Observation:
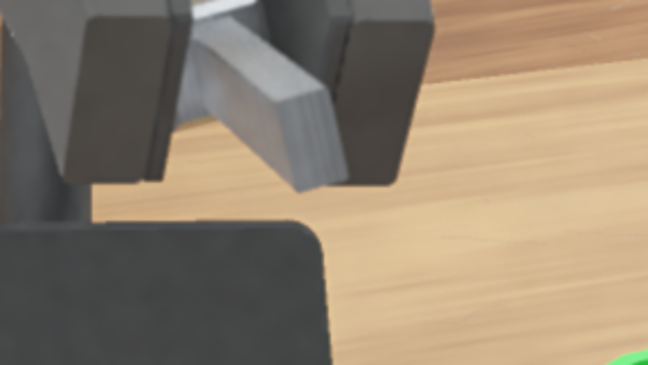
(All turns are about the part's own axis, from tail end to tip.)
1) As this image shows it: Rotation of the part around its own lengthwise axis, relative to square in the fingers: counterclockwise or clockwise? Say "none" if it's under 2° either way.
Counterclockwise

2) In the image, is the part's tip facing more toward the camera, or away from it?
Toward
